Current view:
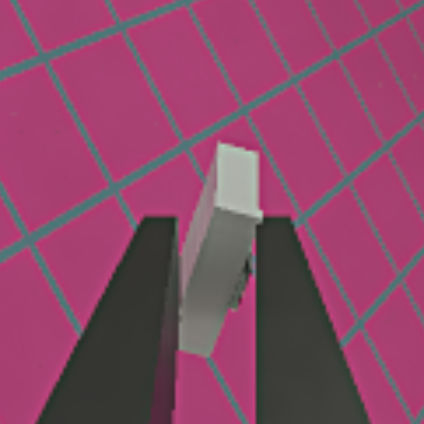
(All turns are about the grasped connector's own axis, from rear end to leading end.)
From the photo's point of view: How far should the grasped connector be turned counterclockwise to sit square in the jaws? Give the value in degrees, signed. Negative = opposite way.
18

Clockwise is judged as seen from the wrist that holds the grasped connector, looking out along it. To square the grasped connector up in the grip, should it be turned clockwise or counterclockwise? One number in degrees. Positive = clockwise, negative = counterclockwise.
-18

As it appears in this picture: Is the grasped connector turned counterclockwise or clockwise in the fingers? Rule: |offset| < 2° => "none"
Clockwise

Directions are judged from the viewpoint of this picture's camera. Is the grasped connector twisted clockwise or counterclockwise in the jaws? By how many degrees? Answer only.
18° clockwise
